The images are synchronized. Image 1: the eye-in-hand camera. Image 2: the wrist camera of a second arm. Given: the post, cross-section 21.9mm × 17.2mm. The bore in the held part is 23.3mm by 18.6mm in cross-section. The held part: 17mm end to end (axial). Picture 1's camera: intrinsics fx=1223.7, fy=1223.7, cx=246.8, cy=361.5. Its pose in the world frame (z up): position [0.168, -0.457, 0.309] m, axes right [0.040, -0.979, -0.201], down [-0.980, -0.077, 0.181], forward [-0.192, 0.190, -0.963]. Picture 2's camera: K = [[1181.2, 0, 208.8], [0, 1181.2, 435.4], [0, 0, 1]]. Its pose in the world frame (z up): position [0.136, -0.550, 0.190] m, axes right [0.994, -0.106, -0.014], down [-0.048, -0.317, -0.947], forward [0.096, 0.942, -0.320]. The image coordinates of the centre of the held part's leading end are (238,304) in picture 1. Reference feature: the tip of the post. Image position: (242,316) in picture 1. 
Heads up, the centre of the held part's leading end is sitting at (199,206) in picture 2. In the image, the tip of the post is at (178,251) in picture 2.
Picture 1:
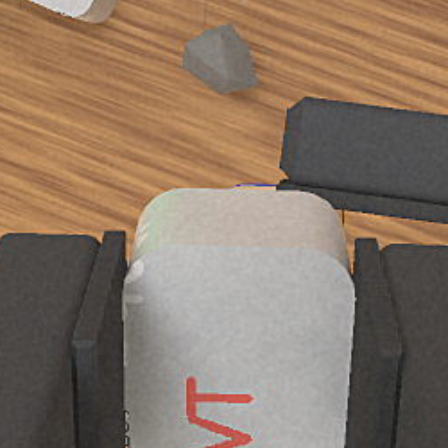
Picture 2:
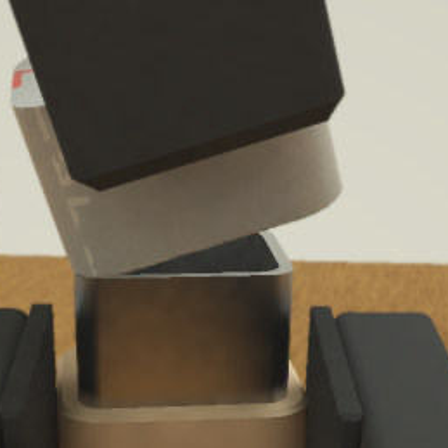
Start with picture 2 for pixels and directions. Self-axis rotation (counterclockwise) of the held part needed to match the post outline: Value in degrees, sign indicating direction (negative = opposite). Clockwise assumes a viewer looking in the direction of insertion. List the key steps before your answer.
Across its leading end, its midline runs from (70,246) to (329,166)
Matched to the post, that would run from (70,246) to (329,166)
So it's rolled about 0°
Answer: 0

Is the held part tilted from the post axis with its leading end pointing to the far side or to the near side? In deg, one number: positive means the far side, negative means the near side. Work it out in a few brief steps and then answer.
If it were straight, the held part would be seen about 76° from end-on
It's seen about 70° from end-on
Its back end leans 76 - 70 = 6° to the near side, so its leading end points to the far side
Answer: 6

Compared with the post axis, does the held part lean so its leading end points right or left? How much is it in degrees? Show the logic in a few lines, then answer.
Leading end at (199,206)
10 mm back along its center line: (171,113)
If it were straight, that would be at (200,106)
The difference has a component of 28.5 px left
At about 10.18 px/mm, that's 28.5 / 10.18 = 2.8 mm
Its back end leans asin(2.8 / 10) = 16° that way, so its leading end points right
Answer: 16° right

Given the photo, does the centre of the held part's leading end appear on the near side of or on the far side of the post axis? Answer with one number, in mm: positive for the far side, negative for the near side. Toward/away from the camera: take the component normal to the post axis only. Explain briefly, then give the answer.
Leading end at (199,206), post at (178,251)
Gap along the axis ≈ 4.7 mm
Pushed straight on, it lands at (198,251)
Its miss has a component of 0.7 px to the far side
Scale that way ≈ 2.73 px/mm
Offset = 0.7 / 2.73 = 0.3 mm
Answer: 0.3

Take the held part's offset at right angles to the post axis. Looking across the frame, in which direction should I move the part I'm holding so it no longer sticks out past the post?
To the left.

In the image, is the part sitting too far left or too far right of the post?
Right
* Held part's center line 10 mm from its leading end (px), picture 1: (237,342)
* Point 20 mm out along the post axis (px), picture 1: (224,343)
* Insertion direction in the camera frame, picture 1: [0.09, -0.17, 0.98]
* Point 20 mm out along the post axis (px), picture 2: (179,50)
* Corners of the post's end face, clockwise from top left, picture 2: (71,231), (269,227), (297,274), (73,279)
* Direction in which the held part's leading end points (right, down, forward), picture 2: [0.27, 0.81, 0.52]
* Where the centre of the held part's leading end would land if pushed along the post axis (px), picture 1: (242,299)

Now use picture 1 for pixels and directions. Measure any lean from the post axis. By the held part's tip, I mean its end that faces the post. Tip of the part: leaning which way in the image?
Left
